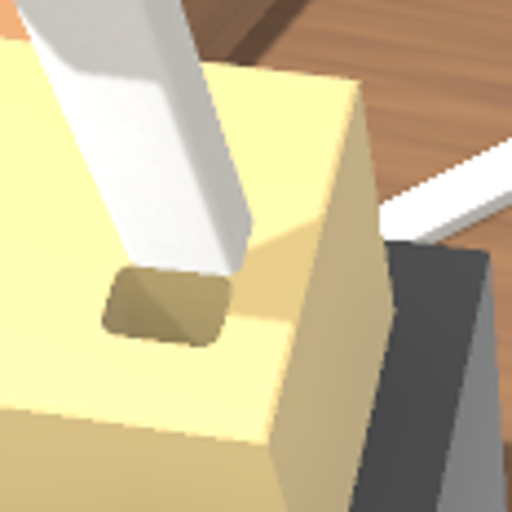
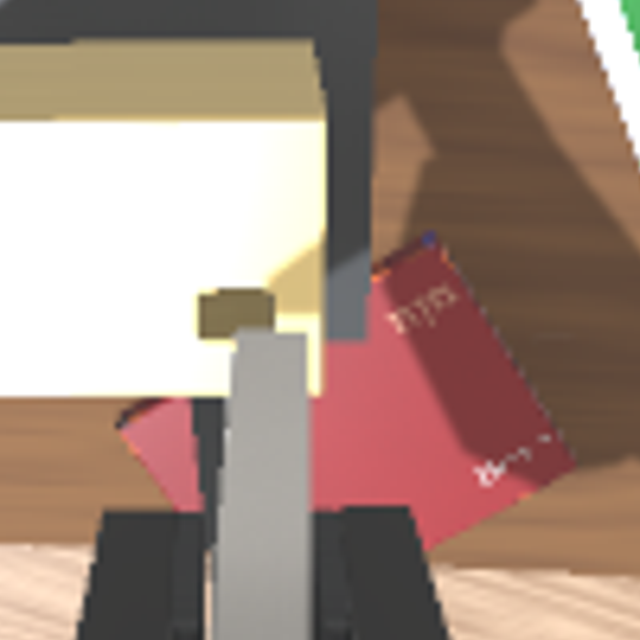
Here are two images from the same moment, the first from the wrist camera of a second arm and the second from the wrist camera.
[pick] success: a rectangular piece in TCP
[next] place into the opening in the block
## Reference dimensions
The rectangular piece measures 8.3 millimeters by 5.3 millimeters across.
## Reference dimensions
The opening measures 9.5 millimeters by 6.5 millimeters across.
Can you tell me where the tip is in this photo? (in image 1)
(191, 239)

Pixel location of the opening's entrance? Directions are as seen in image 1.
(167, 305)

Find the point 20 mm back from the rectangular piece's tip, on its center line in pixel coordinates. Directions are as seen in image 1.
(120, 56)

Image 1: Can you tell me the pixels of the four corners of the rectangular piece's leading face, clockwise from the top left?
(145, 202), (256, 213), (239, 277), (127, 264)

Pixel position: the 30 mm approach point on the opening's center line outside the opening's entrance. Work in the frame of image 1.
(74, 44)

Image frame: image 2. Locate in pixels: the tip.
(271, 350)

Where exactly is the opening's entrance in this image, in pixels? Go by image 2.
(235, 315)

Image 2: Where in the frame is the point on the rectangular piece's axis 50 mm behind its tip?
(262, 581)

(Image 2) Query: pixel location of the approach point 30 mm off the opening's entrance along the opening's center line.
(237, 426)

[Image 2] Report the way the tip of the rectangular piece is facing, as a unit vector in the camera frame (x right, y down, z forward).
[0.06, -0.43, 0.90]

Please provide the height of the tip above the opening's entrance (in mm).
10.0 mm

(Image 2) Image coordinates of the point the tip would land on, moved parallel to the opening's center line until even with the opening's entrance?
(268, 316)

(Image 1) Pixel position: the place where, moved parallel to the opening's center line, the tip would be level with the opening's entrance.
(215, 313)

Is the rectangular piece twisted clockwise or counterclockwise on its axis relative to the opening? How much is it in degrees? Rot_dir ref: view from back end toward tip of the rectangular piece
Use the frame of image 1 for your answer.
0°

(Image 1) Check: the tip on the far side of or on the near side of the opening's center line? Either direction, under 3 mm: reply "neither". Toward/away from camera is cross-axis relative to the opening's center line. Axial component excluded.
neither

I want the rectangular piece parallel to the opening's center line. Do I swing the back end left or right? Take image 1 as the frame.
right
